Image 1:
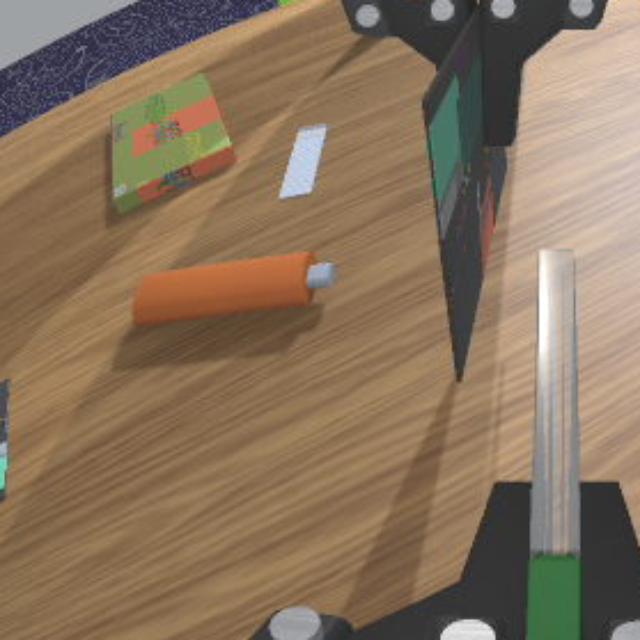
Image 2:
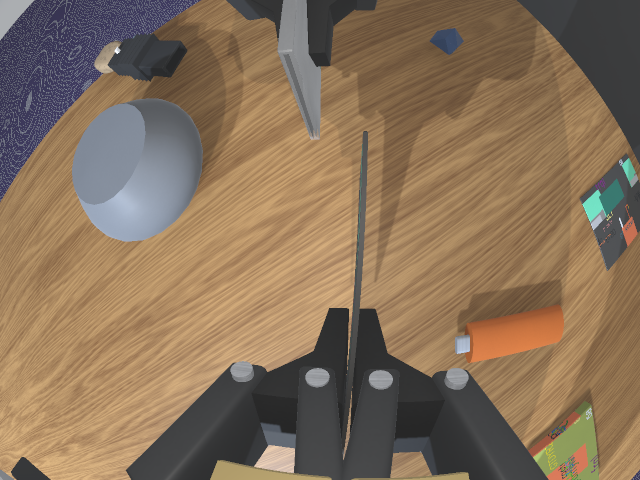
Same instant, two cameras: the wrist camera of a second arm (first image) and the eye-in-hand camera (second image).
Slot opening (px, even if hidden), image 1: (557, 404)
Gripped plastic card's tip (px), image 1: (443, 261)
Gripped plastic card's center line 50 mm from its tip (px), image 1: (483, 132)
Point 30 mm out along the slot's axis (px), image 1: (556, 263)
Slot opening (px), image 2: (304, 106)
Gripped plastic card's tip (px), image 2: (362, 162)
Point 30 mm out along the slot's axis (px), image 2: (301, 196)
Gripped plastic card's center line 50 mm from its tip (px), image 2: (351, 343)
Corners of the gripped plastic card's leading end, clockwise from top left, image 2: (362, 133), (367, 133), (362, 177), (359, 177)
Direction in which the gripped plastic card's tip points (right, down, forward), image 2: [0.05, -1.00, -0.07]
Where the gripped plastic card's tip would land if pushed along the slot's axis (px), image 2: (360, 92)
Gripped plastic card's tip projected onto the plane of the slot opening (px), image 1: (424, 370)
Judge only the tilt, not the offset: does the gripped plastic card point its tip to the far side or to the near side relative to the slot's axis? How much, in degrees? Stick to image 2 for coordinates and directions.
Near side, 6°
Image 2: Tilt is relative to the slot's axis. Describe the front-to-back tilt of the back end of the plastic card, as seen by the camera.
Leaning away from the camera
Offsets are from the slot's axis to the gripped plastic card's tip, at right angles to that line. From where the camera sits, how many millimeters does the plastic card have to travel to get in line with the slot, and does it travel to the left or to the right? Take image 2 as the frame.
17 mm, to the left
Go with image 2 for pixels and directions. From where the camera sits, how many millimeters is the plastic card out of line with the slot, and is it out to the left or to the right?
17 mm, to the right
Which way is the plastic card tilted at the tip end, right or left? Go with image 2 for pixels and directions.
Right
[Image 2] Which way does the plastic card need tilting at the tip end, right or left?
Left
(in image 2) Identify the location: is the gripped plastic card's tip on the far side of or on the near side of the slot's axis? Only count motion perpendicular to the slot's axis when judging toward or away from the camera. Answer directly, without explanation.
Near side
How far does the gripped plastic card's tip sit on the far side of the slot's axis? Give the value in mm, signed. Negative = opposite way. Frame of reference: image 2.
-9
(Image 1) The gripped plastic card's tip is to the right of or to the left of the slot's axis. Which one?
Left
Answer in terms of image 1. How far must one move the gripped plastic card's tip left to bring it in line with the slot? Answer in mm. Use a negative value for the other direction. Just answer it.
-18
